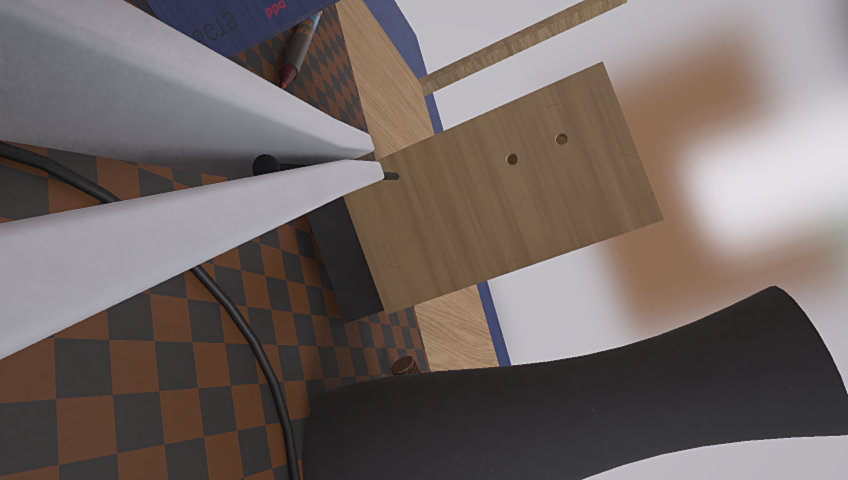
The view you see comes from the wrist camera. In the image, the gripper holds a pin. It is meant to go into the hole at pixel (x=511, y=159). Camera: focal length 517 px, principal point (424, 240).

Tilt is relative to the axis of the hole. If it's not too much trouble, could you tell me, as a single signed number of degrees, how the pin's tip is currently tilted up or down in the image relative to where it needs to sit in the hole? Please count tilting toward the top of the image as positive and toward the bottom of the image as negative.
+2°
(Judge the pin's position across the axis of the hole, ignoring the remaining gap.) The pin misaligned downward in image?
Yes
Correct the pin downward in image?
No
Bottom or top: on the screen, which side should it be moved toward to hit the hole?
top
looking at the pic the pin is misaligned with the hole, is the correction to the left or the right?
to the right
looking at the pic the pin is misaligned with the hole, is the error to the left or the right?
to the left
